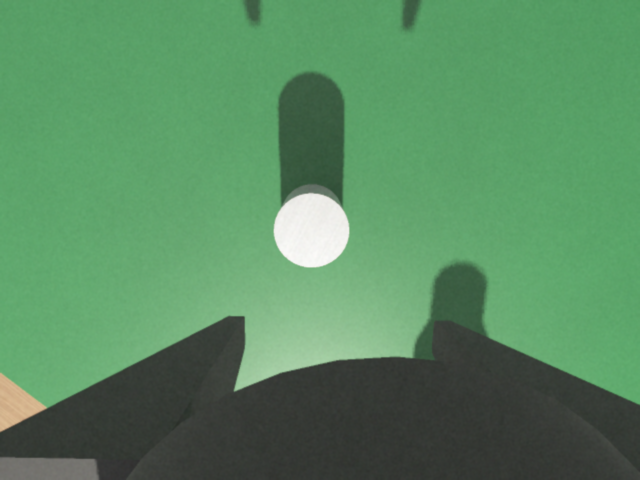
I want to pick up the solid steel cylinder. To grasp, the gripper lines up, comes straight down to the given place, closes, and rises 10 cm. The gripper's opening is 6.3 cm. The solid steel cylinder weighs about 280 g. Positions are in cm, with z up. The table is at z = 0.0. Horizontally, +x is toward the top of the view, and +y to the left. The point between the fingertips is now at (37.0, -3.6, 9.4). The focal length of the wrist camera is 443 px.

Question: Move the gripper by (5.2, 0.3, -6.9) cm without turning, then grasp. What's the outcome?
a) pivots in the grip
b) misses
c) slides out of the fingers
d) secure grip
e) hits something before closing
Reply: b

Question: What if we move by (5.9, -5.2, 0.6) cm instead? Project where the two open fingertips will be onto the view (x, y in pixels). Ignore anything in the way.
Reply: (411, 150) and (624, 156)

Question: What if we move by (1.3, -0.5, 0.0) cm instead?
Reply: (259, 294) and (450, 298)
